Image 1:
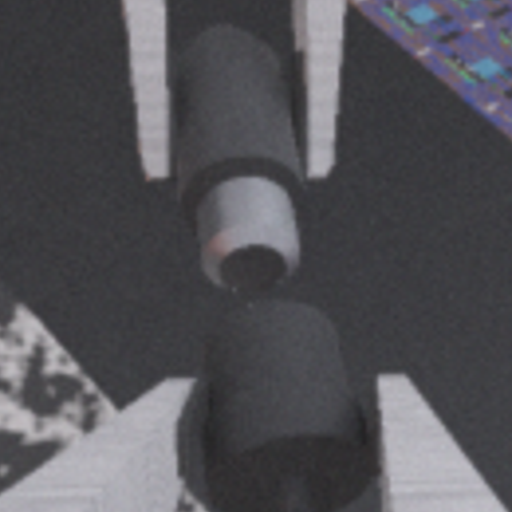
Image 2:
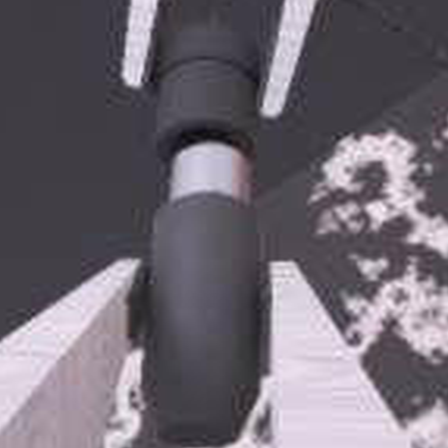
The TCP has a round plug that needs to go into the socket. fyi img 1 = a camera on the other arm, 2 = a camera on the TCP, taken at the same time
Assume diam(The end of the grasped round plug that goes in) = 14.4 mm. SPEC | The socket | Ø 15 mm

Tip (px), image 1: (252, 269)
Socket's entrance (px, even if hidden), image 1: (268, 343)
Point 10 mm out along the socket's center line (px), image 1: (260, 292)
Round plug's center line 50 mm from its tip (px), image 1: (223, 63)
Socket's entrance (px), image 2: (204, 150)
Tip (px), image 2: (212, 158)
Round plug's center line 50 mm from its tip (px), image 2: (198, 423)
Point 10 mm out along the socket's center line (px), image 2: (203, 192)
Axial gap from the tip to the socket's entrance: 8 mm
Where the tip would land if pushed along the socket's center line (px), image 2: (212, 125)
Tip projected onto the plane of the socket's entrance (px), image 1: (259, 309)
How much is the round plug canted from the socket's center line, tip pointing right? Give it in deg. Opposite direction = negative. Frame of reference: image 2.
1
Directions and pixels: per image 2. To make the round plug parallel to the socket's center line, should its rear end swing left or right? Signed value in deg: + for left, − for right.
-1
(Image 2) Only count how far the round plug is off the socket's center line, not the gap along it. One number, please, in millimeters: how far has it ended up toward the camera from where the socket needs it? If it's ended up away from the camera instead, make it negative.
+8 mm
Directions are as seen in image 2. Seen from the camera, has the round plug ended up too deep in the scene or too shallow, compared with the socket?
Too shallow
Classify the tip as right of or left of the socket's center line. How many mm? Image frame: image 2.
Right, 1 mm
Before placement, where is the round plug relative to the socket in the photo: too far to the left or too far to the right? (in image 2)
It's too far to the right.
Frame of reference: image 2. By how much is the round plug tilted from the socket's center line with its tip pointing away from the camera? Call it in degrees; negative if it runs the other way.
-1
